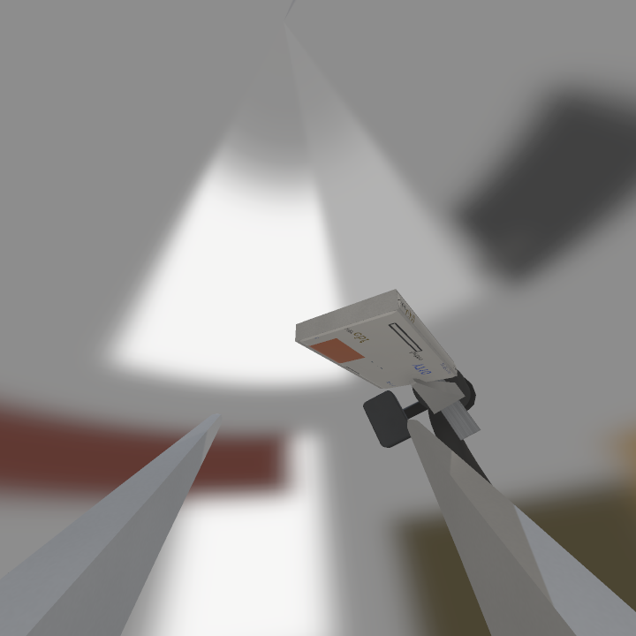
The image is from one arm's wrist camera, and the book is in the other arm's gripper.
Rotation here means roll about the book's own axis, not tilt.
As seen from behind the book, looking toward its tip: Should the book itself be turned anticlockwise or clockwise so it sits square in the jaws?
Clockwise

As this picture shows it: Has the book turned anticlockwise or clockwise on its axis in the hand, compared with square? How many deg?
Clockwise, 22 degrees
